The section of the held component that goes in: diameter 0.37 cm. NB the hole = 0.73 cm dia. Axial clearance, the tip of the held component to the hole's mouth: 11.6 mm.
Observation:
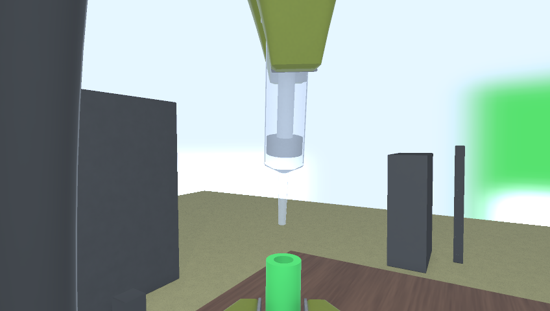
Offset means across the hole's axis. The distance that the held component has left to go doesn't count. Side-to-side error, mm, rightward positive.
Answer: -0.8 mm
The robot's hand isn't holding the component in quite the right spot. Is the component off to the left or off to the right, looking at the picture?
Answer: It's off to the left.
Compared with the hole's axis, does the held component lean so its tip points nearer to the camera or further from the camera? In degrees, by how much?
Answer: 12.3 degrees further
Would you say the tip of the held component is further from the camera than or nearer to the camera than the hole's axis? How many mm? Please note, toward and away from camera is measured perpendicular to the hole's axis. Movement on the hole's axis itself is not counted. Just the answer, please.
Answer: 6.7 mm further
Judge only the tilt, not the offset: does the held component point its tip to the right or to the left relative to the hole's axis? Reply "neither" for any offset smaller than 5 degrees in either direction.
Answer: neither
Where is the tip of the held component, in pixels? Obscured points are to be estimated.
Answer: (281, 223)
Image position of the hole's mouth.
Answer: (283, 259)
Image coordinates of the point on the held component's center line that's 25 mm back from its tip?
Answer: (283, 161)
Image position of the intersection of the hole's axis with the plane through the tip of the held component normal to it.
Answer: (284, 228)
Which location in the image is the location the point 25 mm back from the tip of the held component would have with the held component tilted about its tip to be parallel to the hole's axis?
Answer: (282, 159)
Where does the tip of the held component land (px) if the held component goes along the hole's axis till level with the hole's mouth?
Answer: (281, 252)
